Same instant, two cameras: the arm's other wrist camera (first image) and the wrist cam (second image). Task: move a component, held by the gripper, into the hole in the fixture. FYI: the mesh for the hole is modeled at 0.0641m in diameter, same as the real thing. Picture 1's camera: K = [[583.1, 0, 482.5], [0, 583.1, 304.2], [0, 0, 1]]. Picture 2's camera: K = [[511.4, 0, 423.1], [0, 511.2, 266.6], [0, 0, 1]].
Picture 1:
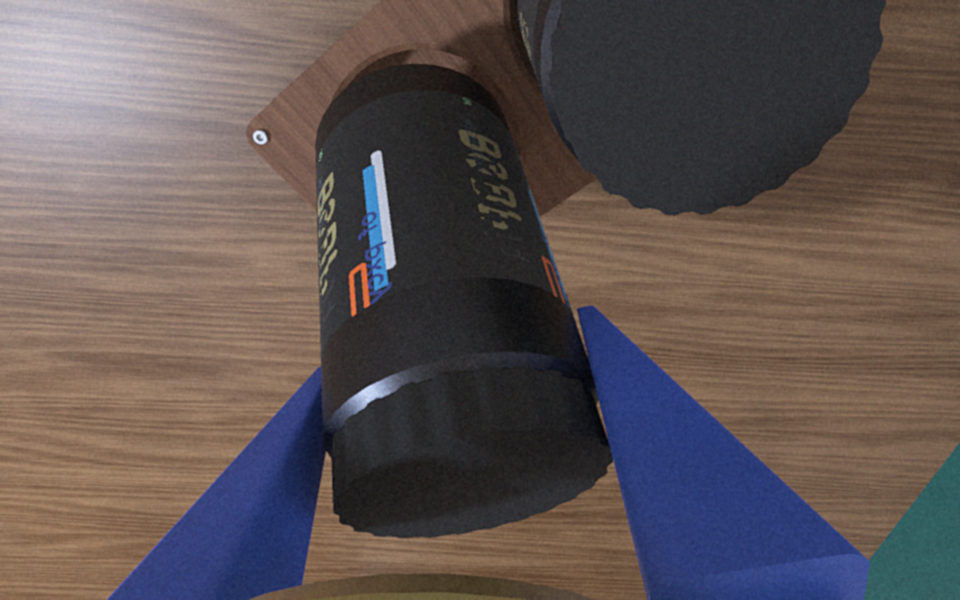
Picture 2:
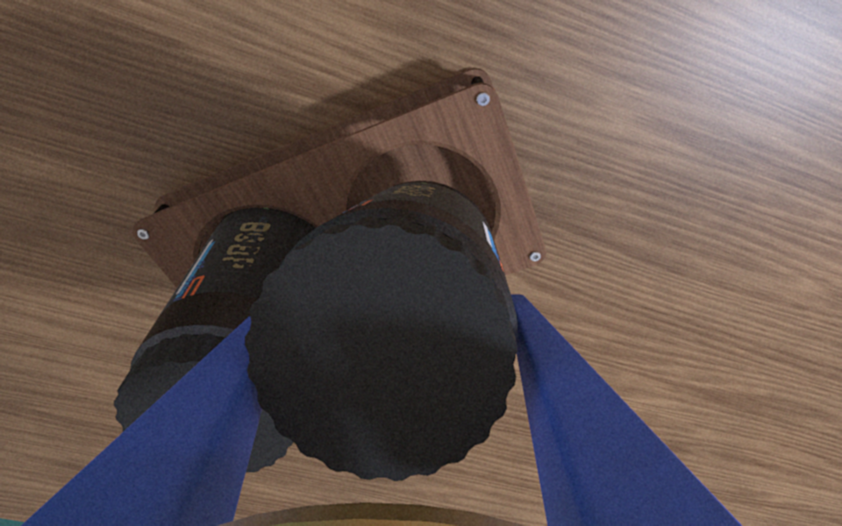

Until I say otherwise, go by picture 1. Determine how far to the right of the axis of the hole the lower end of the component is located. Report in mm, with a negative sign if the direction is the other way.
-3.9
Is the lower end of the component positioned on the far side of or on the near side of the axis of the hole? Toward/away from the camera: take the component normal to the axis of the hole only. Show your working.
Picture 1: leading end at [414, 148], hole at [426, 151]
Picture 2: leading end at [421, 252], hole at [421, 217]
Let g be the gap along the axis, d the offset away from picture 1's camera, and s the offset to the right in picture 1
s ≈ -3.9 mm
In picture 1 it looks 0.1 mm out along the axis: 0.35 g + 0.94 d + 0.03 s = 0.1
In picture 2 it looks 14.3 mm out along the axis: 0.48 g - 0.75 d - 0.46 s = 14.3
Solving: g = 16.7 mm, d = -6.0 mm
Answer: near side
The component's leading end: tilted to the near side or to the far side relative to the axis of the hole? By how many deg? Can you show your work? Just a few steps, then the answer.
Leading end at [414, 148]
50 mm back along its center line: [436, 272]
If it were straight, that would be at [395, 221]
The difference has a component of 46.3 px to the far side
At about 3.54 px/mm, that's 46.3 / 3.54 = 13.1 mm
Its tail end leans asin(13.1 / 50) = 15° that way, so its leading end points to the near side
Answer: 15 degrees to the near side
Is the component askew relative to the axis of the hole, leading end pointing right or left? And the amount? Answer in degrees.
15 degrees left
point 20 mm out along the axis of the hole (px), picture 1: [421, 173]
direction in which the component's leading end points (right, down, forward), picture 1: [-0.19, -0.79, 0.58]
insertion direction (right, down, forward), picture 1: [-0.01, -0.56, 0.83]
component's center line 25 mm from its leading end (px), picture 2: [416, 266]
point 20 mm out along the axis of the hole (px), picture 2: [421, 242]
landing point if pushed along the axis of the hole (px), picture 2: [421, 232]
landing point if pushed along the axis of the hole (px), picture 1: [418, 131]
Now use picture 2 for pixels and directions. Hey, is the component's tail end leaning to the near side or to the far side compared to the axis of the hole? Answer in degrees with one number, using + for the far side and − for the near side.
-21
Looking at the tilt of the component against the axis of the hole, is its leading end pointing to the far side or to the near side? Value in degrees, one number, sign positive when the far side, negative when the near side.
21
